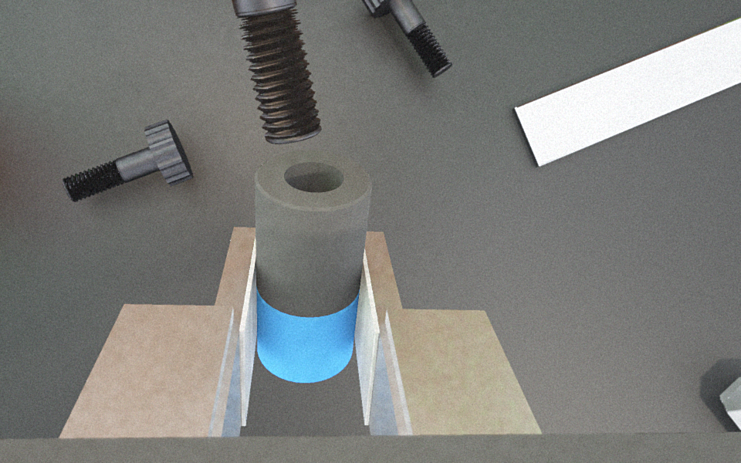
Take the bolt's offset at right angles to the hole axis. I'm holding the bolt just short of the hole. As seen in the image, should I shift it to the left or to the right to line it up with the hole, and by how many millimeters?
To the right, 3.1 mm

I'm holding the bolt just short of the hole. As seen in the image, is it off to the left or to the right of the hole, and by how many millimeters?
To the left, 3.1 mm

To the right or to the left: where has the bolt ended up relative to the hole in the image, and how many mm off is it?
To the left, 3.1 mm

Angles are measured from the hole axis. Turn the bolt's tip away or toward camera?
away

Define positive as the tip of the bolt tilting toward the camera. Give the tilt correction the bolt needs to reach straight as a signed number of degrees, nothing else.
-11

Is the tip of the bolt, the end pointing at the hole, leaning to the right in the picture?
Yes

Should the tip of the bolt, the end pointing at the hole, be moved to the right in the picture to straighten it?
No

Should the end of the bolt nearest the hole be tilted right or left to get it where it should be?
left

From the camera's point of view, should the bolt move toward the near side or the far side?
Toward the far side.
